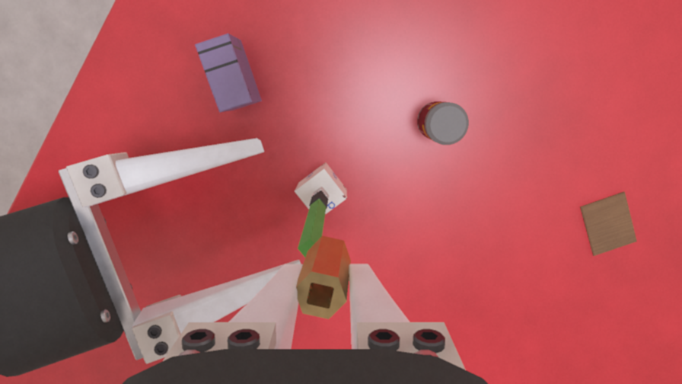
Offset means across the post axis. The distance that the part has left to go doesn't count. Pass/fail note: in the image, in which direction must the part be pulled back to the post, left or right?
Left

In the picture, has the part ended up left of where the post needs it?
No

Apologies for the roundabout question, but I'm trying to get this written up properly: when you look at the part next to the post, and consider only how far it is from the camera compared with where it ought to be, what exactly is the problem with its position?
It's too close to the camera

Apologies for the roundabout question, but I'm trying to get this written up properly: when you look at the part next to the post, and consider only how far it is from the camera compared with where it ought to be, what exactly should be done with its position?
Move it farther from the camera

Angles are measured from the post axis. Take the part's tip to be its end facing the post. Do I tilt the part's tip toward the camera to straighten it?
No.

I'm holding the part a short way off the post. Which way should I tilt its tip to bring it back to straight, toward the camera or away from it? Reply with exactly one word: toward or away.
away

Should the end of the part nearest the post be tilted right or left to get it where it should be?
left

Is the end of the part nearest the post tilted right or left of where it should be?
right
